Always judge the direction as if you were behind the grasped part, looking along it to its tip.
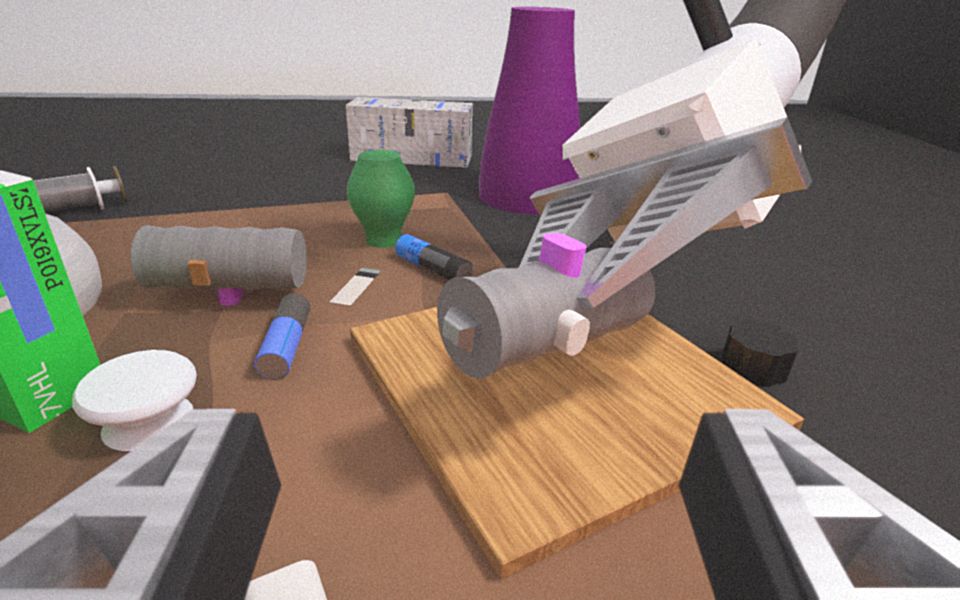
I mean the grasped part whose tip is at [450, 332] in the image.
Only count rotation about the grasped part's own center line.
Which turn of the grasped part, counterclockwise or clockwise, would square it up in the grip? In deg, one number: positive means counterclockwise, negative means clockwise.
-28
